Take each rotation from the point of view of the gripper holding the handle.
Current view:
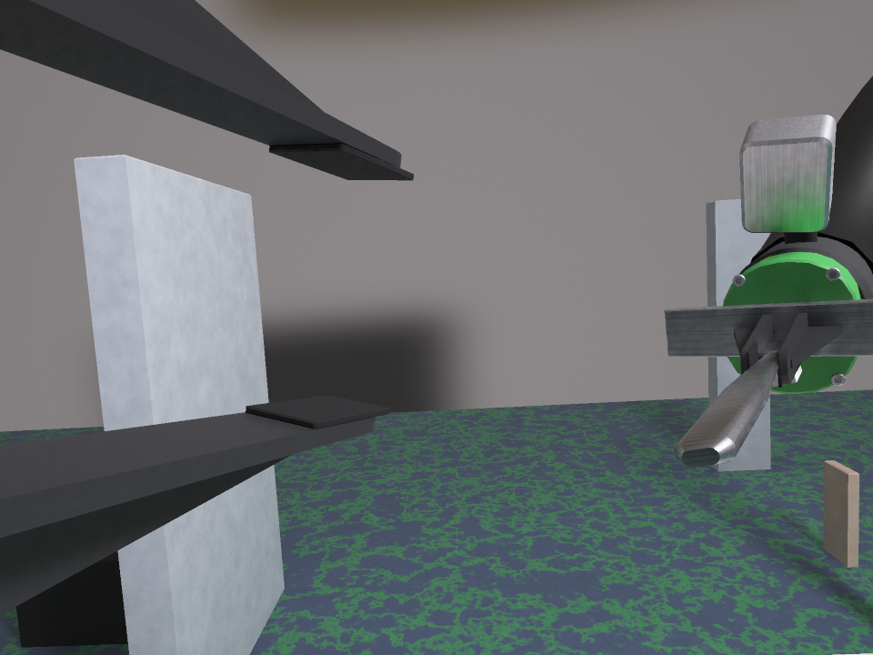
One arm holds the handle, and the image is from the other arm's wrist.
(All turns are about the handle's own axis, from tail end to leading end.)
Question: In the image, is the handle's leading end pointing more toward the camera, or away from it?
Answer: toward
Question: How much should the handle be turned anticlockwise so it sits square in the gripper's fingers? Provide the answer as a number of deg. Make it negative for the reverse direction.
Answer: +13
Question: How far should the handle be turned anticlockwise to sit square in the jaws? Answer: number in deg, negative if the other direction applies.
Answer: +13
